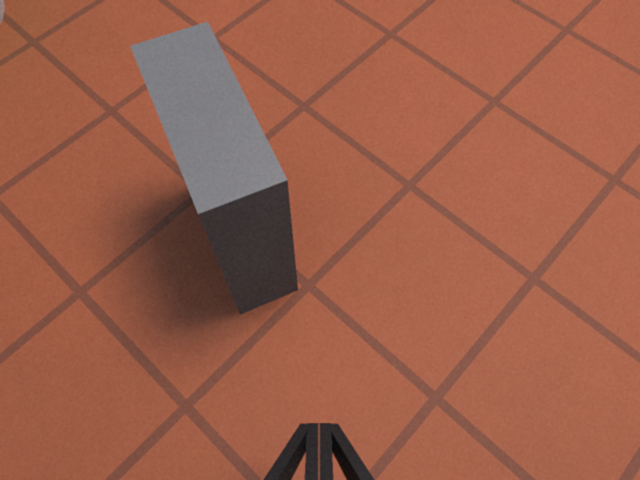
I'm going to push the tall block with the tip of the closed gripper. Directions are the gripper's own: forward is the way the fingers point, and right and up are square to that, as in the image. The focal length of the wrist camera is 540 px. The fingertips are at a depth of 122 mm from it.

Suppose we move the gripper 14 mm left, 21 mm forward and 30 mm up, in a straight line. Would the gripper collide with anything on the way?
No.

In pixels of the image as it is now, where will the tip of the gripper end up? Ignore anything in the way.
[263, 281]

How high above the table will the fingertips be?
49 mm

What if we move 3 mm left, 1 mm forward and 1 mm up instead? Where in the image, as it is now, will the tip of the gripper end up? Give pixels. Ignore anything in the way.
[304, 427]

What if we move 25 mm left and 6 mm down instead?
[210, 457]

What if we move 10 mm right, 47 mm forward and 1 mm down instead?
[350, 359]
